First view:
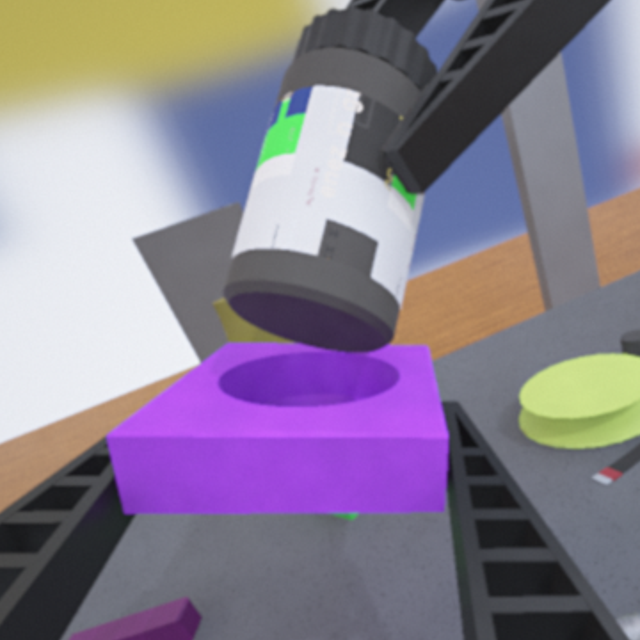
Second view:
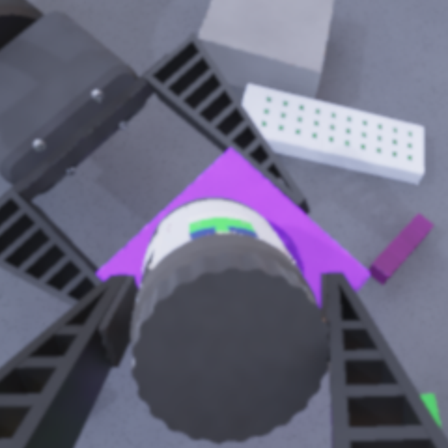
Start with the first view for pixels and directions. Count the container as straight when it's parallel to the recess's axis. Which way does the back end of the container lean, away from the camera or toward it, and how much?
Away from the camera, 30 degrees.

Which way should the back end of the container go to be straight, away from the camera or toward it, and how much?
Toward the camera, 30 degrees.

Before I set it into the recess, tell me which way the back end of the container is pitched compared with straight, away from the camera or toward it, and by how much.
Away from the camera by 30°

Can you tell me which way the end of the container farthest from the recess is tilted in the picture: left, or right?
Right

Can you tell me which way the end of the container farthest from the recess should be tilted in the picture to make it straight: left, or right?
Left

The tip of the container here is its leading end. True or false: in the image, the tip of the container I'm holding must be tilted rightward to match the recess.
True

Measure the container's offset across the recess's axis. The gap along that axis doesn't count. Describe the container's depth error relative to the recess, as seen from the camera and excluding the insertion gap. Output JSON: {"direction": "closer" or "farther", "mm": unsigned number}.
{"direction": "closer", "mm": 6.9}

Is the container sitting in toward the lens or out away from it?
in

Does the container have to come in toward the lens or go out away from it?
out
